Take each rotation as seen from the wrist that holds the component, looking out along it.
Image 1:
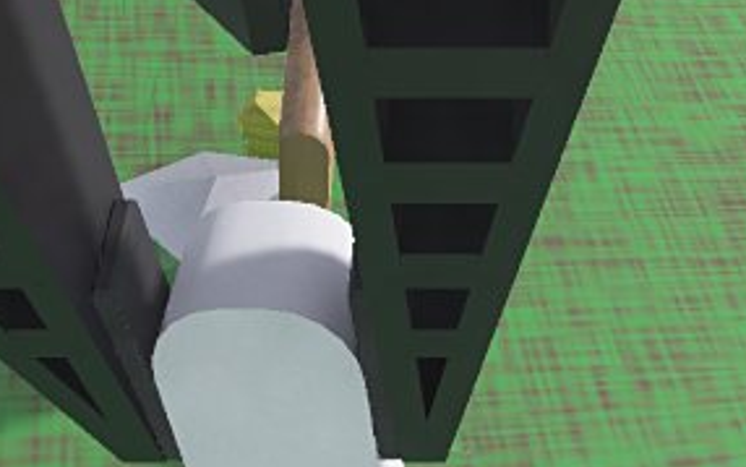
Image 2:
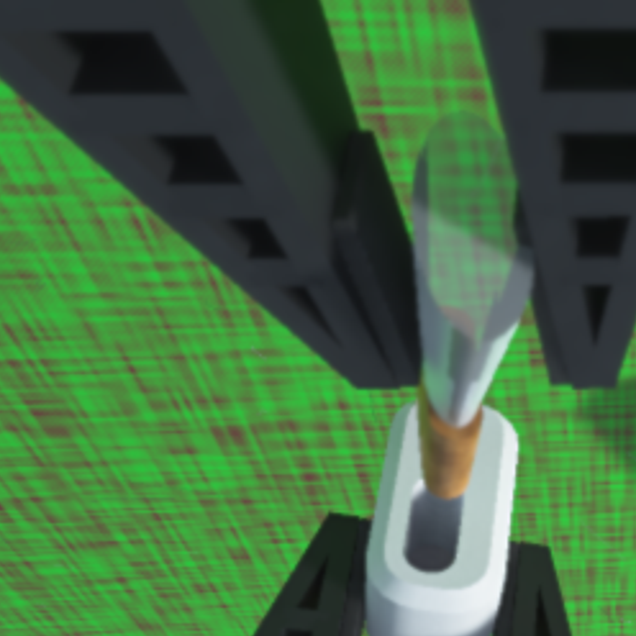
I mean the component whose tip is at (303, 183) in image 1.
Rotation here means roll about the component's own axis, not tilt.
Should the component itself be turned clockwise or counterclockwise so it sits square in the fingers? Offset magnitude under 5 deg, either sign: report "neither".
clockwise
